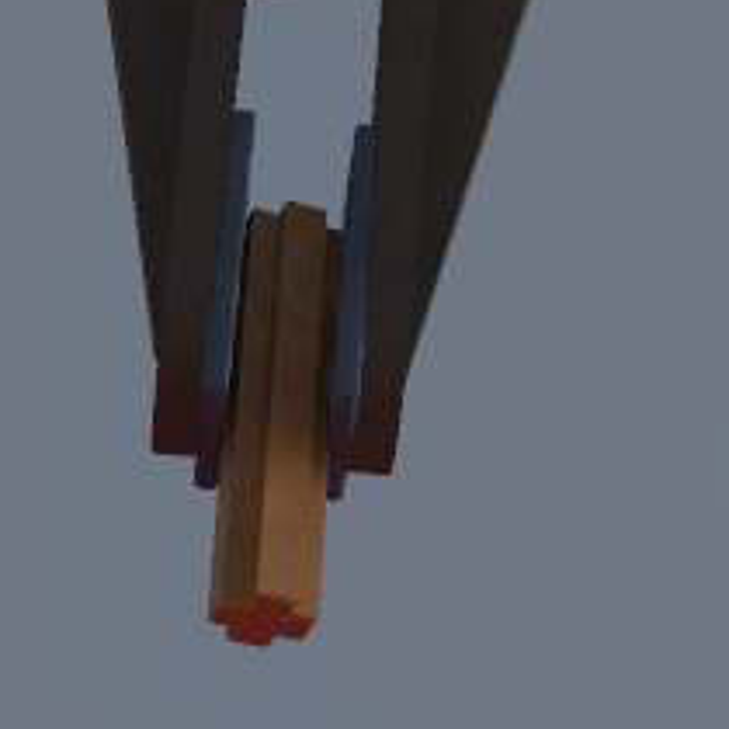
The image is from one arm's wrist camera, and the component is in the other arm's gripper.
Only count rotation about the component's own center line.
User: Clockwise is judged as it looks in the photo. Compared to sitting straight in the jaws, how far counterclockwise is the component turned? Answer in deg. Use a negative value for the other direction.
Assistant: -15
